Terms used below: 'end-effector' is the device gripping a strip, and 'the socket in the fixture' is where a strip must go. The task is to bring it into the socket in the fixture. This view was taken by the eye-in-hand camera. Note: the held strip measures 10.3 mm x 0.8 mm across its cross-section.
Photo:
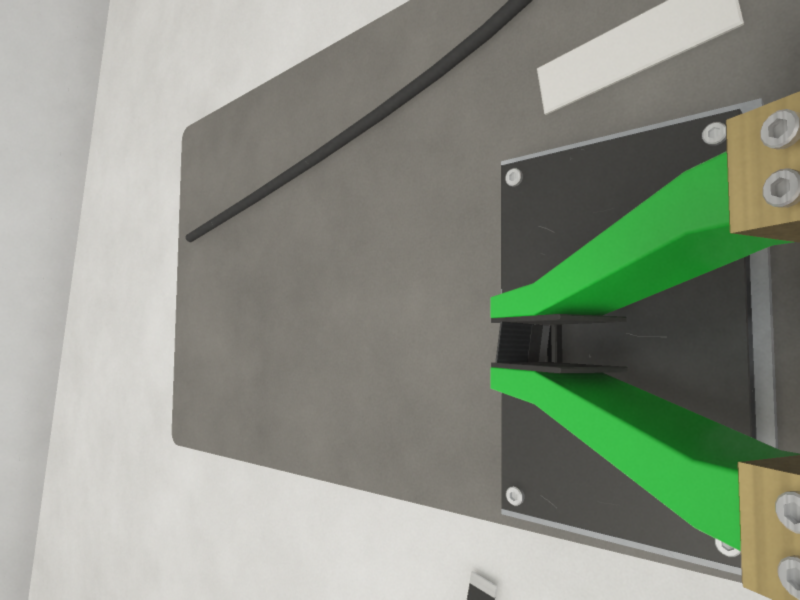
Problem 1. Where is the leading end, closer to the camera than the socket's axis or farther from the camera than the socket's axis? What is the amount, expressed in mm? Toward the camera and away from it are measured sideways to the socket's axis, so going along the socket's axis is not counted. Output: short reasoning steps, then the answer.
Leading end at (546, 343), socket at (548, 344)
Gap along the axis ≈ 9.3 mm
Pushed straight in, it lands at (560, 344)
Its miss has a component of 12.1 px closer to the camera
Scale that way ≈ 3.16 px/mm
Offset = 12.1 / 3.16 = 3.8 mm
Answer: closer, 3.8 mm
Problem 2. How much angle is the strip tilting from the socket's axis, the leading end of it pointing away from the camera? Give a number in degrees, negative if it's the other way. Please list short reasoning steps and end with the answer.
If it were straight, the strip would be seen about 26° from end-on
It's seen about 27° from end-on
Its back end leans 27 - 26 = 1° farther from the camera, so its leading end points closer to the camera
Answer: -1
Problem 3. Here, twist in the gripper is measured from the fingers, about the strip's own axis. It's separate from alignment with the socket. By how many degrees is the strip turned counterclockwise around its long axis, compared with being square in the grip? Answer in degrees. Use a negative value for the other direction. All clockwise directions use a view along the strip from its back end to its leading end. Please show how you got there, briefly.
Across its leading end, its midline runs from (544, 362) to (548, 325)
Square in the fingers, that would run from (546, 362) to (546, 325)
So it's rolled about 8° clockwise
Answer: -8
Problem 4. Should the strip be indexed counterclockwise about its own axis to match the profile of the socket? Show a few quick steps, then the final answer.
Across its leading end, its midline runs from (544, 362) to (548, 325)
Matched to the socket, that would run from (546, 362) to (546, 325)
So it's rolled about 8° clockwise
Answer: yes
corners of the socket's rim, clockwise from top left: (546, 326), (550, 326), (550, 362), (546, 362)
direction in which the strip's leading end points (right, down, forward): [0.67, 0.08, 0.73]
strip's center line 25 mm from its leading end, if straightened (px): (500, 343)
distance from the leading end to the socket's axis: 3.8 mm
